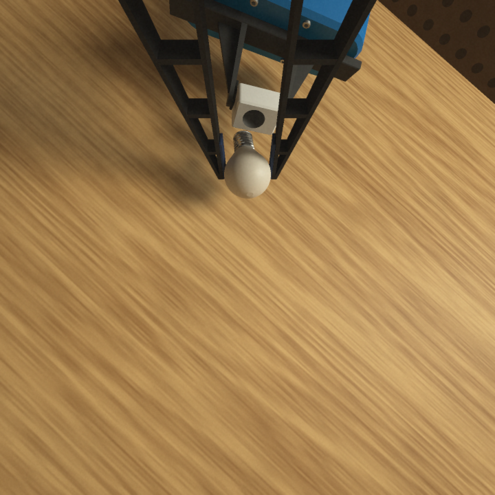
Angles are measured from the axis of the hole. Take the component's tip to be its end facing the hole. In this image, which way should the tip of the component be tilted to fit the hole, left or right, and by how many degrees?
Right, 6 degrees
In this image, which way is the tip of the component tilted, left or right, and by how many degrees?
Left, 6 degrees
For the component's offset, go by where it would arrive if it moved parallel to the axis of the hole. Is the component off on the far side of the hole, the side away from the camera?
Yes
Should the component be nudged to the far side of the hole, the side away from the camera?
No
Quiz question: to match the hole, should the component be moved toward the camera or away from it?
Toward it
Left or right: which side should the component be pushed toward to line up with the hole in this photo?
right
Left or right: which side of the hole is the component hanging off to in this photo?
left
